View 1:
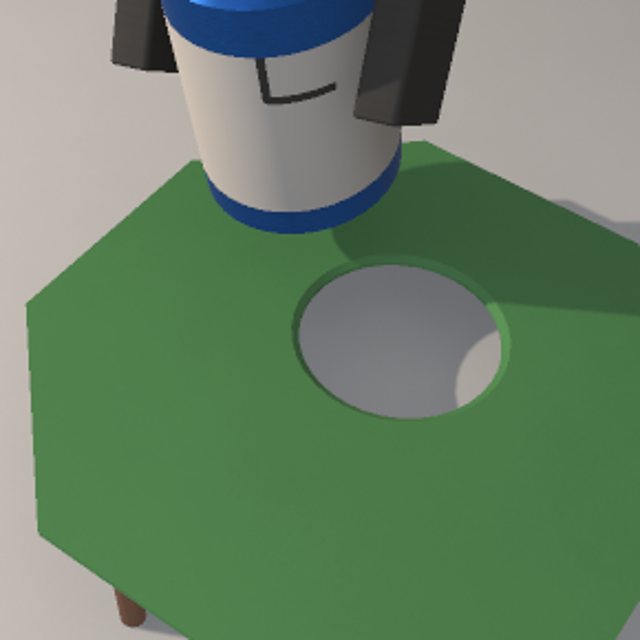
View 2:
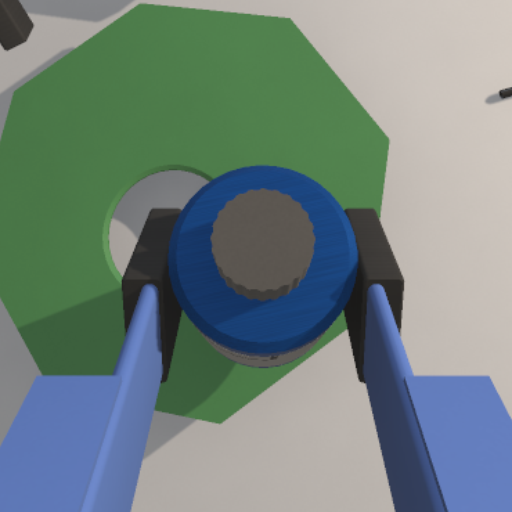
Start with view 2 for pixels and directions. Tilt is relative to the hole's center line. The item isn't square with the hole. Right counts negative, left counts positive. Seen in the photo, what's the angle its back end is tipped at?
-7°
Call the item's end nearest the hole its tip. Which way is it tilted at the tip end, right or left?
left
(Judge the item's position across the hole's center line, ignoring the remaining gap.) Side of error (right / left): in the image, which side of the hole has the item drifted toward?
Right
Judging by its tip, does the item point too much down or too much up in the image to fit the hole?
down
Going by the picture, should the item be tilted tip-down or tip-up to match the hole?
tip-up
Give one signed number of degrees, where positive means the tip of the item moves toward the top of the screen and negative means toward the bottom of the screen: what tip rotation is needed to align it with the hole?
7
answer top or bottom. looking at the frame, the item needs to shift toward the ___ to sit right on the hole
top
